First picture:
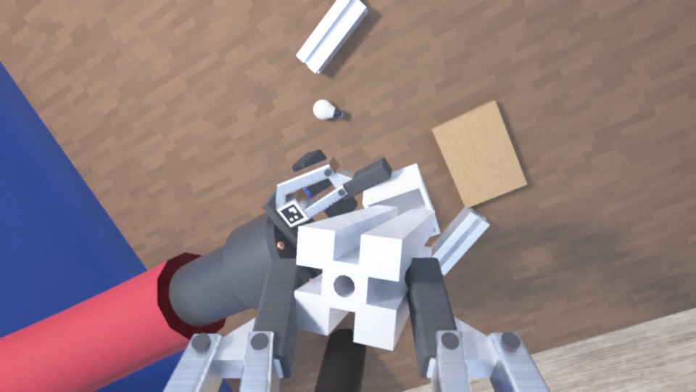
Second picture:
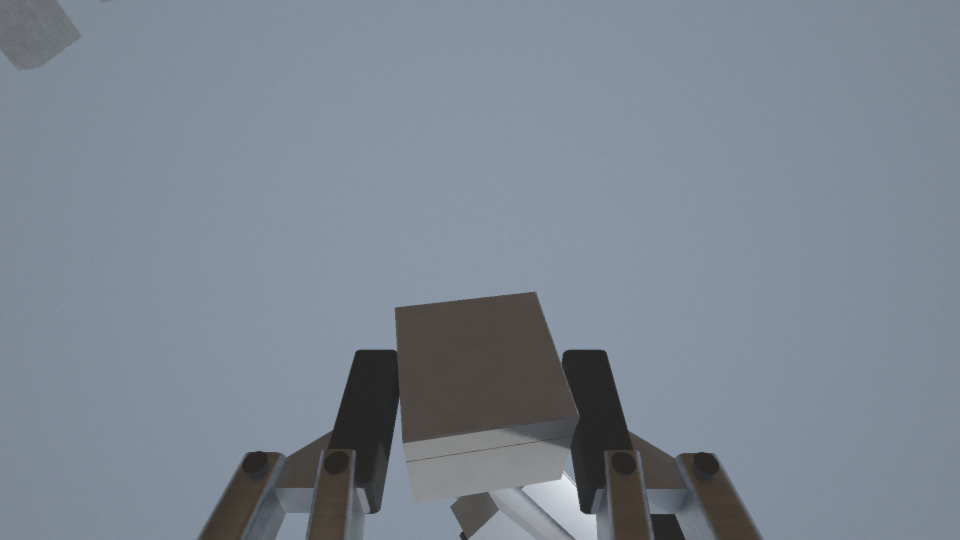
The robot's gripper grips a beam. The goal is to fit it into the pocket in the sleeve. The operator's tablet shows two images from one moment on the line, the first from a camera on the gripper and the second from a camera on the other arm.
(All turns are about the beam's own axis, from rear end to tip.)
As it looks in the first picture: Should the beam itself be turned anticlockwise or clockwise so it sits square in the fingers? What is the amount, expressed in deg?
5 degrees anticlockwise
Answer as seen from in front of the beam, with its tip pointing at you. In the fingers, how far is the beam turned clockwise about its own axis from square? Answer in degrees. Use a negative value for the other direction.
-5
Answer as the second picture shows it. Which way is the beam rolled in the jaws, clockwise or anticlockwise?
anticlockwise
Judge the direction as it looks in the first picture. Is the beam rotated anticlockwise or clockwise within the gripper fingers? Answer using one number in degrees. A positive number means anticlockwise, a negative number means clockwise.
-5
